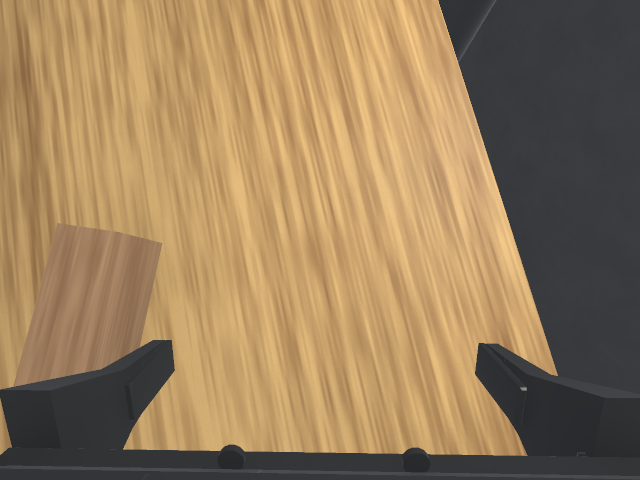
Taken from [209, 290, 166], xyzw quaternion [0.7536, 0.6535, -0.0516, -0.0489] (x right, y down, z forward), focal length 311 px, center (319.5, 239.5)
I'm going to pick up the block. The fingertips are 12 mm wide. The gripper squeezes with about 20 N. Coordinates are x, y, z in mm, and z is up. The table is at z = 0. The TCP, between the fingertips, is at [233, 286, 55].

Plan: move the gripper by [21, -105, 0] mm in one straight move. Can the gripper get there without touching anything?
Yes.

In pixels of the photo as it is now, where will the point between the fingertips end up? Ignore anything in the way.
[20, 465]
